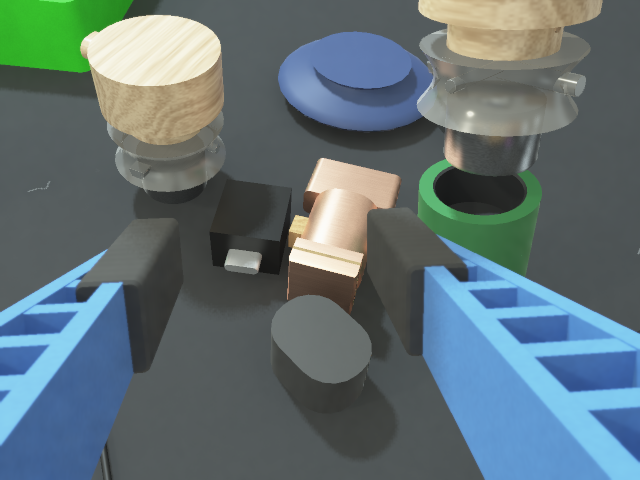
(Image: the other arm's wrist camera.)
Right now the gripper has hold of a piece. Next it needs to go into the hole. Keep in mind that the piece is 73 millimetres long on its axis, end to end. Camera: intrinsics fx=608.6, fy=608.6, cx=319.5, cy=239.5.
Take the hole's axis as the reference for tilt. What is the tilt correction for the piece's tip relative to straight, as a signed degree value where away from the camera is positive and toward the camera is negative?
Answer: +7.4°

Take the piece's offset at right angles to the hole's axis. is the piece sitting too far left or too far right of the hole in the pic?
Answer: too far right

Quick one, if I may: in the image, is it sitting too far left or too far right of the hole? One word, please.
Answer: right

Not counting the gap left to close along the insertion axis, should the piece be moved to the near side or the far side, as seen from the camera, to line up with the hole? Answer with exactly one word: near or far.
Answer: far

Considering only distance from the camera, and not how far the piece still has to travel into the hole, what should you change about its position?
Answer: Move it farther from the camera

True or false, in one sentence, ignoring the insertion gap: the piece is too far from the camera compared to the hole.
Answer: False, it is not too far from the camera.
